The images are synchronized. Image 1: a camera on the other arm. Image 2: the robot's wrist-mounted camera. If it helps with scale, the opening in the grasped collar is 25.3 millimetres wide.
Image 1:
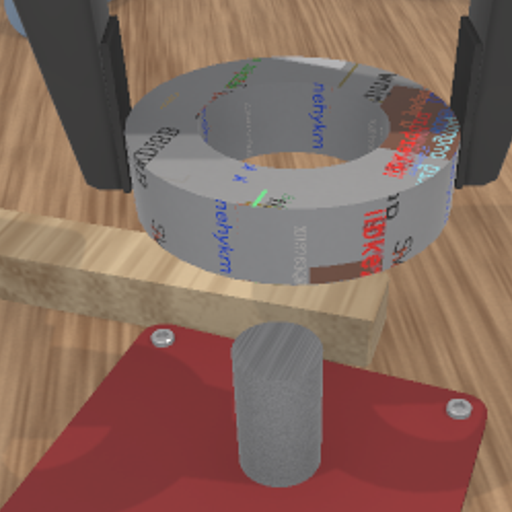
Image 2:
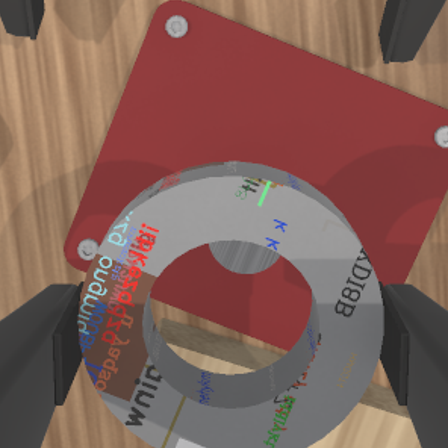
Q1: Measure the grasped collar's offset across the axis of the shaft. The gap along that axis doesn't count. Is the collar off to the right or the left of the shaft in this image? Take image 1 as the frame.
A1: The right
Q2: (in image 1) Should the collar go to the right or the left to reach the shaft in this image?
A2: The left
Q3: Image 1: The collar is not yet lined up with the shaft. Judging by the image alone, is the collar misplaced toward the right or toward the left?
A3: Toward the right
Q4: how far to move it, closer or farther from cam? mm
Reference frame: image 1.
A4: closer, 2 mm
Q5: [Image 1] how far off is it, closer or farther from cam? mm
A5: farther, 2 mm
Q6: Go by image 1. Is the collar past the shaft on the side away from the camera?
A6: Yes
